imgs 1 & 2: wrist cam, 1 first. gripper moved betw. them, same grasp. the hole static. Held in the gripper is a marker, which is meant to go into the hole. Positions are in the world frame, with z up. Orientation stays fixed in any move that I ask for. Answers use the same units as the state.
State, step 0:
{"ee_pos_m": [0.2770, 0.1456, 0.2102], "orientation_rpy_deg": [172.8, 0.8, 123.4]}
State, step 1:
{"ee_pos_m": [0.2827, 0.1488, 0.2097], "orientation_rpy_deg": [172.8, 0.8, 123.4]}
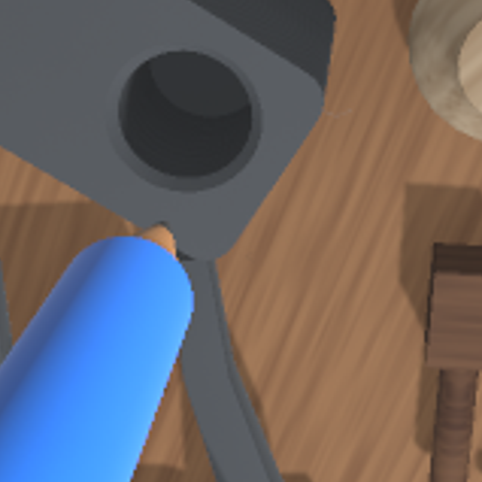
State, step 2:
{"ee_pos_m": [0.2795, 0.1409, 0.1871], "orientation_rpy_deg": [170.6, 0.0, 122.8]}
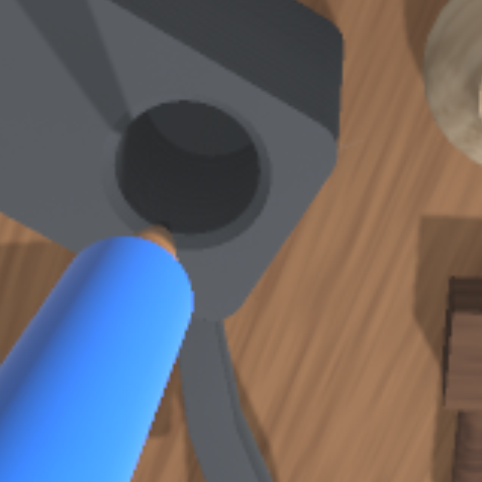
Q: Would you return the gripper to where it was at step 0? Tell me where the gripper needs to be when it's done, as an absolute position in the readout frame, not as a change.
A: [0.2770, 0.1456, 0.2102]
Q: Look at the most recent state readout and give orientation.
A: [170.6, 0.0, 122.8]
